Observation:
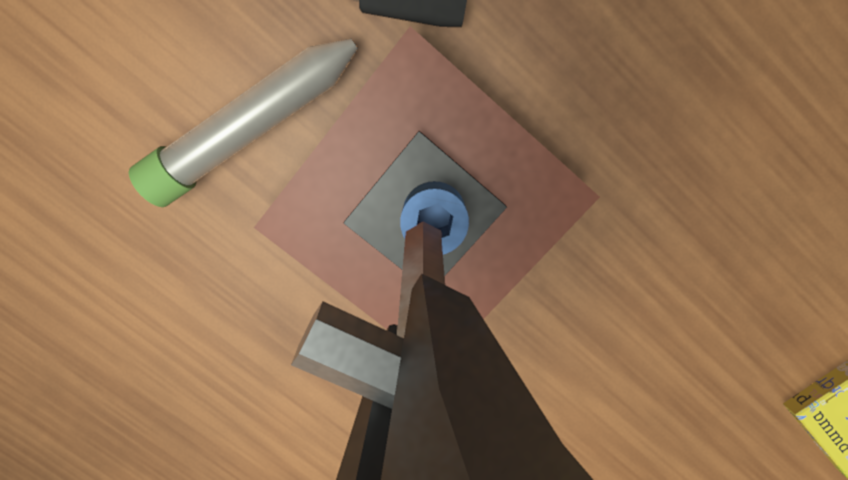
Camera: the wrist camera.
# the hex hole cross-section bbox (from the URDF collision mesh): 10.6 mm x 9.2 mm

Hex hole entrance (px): x=434, y=222
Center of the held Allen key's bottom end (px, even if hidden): x=423, y=239
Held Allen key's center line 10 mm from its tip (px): x=423, y=257
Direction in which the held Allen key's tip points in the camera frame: [0.00, -0.40, 0.92]
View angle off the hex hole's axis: 14 degrees
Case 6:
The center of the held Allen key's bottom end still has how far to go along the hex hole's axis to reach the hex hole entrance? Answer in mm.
Can't tell exactly from nearly end-on: about 1 to 16 mm. A look from the side would settle it.
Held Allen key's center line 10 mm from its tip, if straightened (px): x=423, y=251
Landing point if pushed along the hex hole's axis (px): x=423, y=227
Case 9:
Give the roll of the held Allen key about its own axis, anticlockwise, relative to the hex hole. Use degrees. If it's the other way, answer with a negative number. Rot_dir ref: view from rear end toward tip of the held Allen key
11
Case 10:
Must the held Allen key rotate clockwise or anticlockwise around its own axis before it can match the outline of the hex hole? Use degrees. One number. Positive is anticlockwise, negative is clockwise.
-11
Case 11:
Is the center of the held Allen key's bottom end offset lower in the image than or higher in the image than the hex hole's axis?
Lower
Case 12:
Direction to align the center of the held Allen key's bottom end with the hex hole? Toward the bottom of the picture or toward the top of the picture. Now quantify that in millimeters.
1.3 mm up
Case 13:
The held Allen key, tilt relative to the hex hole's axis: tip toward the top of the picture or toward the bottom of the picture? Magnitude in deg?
8 degrees up
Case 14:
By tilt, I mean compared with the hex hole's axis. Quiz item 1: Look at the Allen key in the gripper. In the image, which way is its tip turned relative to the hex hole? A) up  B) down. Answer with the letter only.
A
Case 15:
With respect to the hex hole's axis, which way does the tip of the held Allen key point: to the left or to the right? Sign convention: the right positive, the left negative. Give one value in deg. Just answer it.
-1
